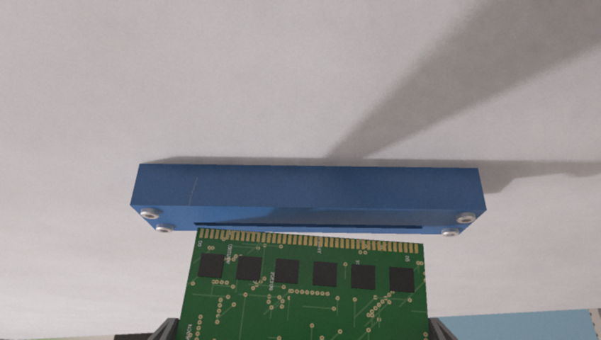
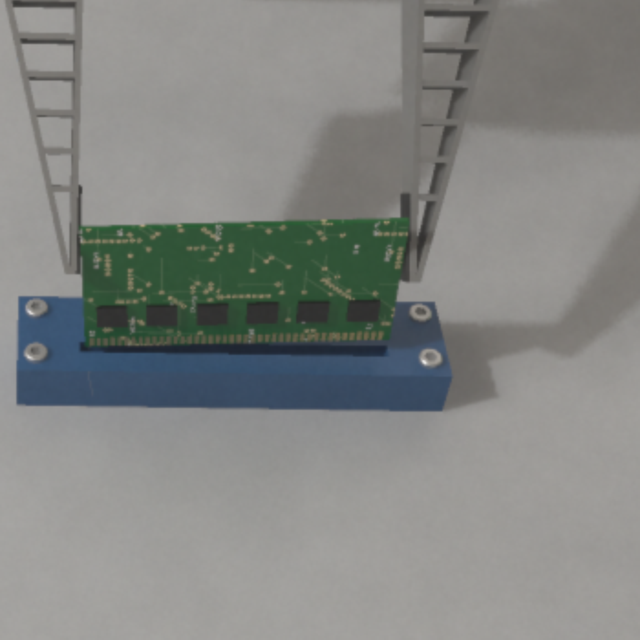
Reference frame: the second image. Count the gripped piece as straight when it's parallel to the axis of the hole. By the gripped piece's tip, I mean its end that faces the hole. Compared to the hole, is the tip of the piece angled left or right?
Right.
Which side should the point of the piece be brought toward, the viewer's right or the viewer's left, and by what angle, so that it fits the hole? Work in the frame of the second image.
The viewer's left, 3°
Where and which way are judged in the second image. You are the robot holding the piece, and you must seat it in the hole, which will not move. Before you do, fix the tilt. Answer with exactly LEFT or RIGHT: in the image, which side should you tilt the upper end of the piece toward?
RIGHT
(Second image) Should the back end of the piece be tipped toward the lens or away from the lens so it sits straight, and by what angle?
Away from the lens, 2°
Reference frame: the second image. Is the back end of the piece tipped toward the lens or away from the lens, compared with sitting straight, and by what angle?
Toward the lens, 2°
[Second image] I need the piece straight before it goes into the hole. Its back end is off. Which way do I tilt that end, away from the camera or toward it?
Away from the camera.
